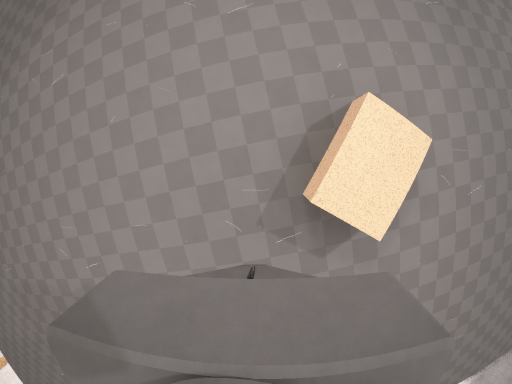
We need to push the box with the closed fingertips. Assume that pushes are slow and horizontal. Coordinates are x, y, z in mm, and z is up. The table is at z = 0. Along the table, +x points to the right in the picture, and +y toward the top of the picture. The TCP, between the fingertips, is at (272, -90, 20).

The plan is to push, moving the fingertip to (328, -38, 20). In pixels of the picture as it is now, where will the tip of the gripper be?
(354, 182)

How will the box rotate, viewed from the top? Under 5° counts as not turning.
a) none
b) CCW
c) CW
a
